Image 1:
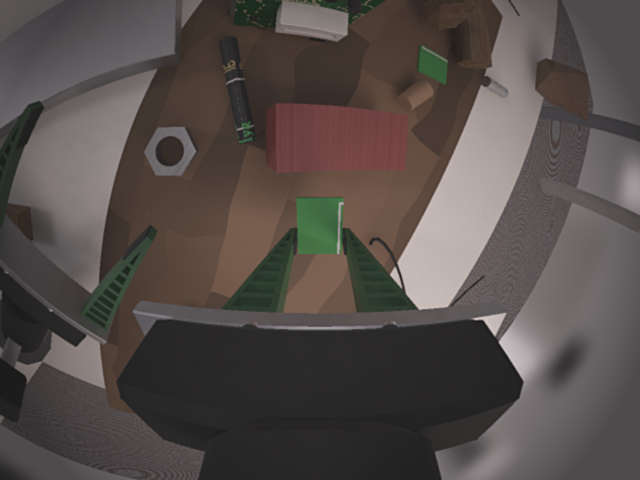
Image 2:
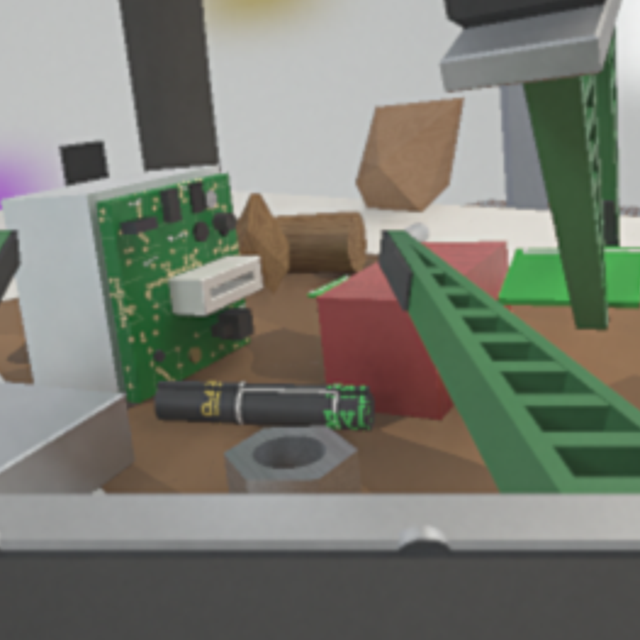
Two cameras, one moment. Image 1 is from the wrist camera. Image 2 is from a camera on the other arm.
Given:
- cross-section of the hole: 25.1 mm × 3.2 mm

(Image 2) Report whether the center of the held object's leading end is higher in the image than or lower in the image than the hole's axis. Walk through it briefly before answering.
Leading end at (507, 275), hole at (234, 284)
Gap along the axis ≈ 85.9 mm
Pushed straight in, it lands at (247, 270)
Its miss has a component of 14.5 px up in the image
Scale that way ≈ 2.97 px/mm
Offset = 14.5 / 2.97 = 4.9 mm
Answer: higher

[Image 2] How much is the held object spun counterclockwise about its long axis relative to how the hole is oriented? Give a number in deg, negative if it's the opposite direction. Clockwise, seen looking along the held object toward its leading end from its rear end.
21

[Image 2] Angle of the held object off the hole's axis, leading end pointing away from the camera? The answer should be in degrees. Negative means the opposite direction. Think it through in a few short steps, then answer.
If it were straight, the held object would be seen about 74° from end-on
It's seen about 77° from end-on
Its rear end leans 77 - 74 = 3° farther from the camera, so its leading end points closer to the camera
Answer: -3

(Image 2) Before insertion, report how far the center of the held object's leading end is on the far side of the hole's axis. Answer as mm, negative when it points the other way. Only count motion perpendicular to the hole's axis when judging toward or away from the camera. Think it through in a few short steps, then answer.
Image 2: leading end at (507, 275), hole at (234, 284)
Image 1: leading end at (320, 197), hole at (311, 32)
Let g be the gap along the axis, d the offset away from image 2's camera, and s the offset downward in image 2
s ≈ -4.9 mm
In image 2 it looks 74.0 mm out along the axis: 0.81 g + 0.59 d + 0.01 s = 74.0
In image 1 it looks 8.9 mm across the axis (right is positive): 0.85 d - 0.53 s = 8.9
Solving: g = 86.0 mm, d = 7.4 mm
Answer: 7.4
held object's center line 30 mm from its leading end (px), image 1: (320, 250)
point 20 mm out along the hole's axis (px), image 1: (308, 67)
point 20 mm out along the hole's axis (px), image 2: (285, 286)
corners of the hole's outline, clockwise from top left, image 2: (211, 289), (254, 271), (255, 280), (212, 299)
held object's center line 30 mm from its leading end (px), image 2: (634, 276)
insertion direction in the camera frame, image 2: [-0.78, -0.01, 0.62]
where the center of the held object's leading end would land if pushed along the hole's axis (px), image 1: (329, 33)
